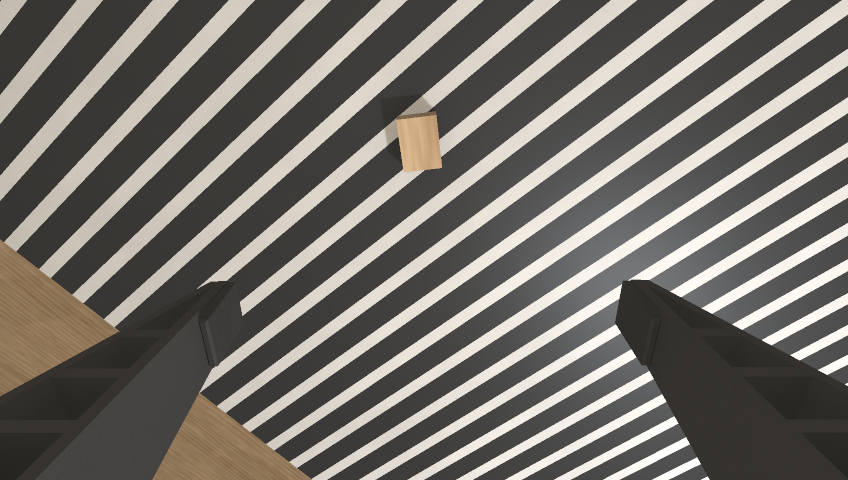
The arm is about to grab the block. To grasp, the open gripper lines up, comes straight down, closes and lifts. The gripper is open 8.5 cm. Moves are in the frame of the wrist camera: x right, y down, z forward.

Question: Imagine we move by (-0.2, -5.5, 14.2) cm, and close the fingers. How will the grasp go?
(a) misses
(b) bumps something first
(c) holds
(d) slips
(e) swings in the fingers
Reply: c

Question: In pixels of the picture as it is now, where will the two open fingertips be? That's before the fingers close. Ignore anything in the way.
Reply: (340, 162) and (502, 161)

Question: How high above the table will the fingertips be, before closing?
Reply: 0.7 cm

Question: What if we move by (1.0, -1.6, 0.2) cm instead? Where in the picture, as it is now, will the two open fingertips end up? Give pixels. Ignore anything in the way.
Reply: (288, 229) and (657, 228)

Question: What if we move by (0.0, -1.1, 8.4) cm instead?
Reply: (321, 247) and (532, 246)

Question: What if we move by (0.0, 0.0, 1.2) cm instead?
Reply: (258, 296) and (598, 295)
